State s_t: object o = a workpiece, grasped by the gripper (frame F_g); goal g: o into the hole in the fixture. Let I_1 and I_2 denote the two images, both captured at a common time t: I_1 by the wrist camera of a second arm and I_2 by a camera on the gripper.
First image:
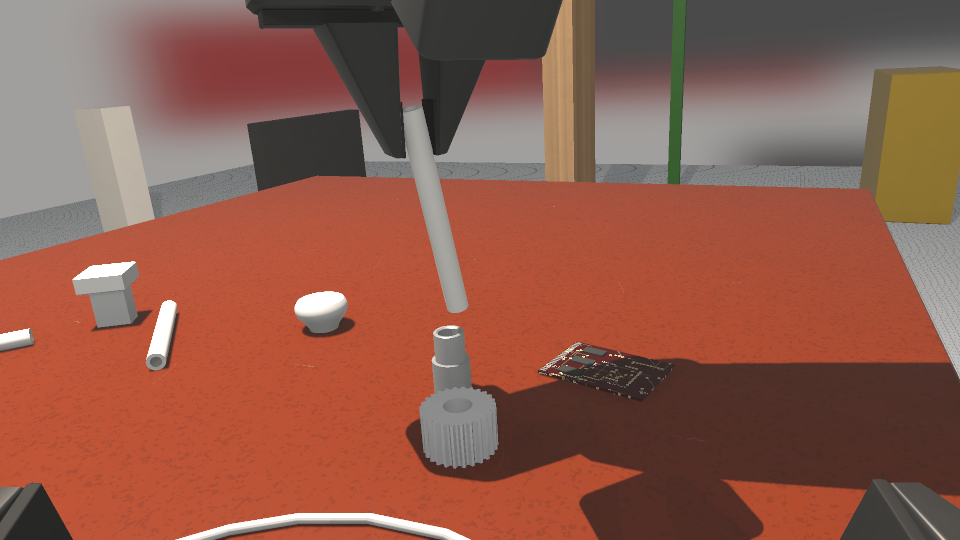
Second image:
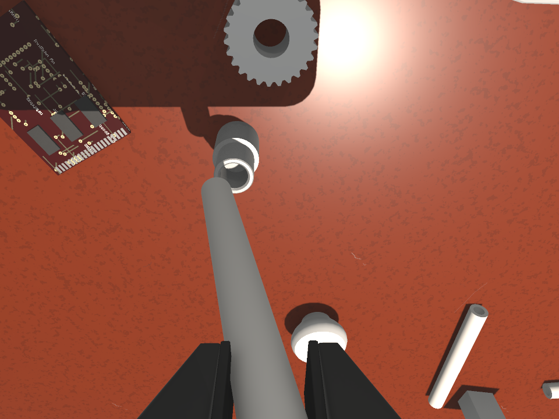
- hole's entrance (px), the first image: (448, 331)
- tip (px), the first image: (457, 306)
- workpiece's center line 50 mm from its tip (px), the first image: (436, 220)
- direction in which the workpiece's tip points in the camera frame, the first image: [0.18, 0.86, 0.48]
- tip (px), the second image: (216, 191)
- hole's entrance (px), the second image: (233, 176)
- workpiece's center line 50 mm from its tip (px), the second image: (234, 265)
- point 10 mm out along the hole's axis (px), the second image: (232, 189)
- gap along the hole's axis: 12.8 mm
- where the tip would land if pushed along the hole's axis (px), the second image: (219, 174)
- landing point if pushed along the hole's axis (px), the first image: (459, 329)
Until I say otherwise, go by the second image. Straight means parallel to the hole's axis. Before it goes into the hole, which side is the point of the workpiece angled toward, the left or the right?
It's angled toward the left.
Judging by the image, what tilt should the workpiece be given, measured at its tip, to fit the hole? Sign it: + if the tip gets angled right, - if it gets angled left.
9.6°
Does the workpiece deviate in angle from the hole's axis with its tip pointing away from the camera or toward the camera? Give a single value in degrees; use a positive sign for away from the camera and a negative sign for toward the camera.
9.1
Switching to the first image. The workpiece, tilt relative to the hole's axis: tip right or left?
right
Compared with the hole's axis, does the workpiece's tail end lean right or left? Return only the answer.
left
